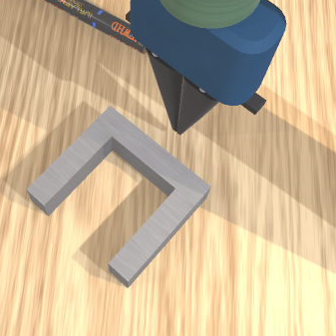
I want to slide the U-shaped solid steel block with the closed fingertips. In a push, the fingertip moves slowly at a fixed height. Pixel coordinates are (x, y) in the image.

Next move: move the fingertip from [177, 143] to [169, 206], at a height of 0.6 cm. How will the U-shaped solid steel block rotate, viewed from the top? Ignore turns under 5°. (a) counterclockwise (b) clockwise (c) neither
b
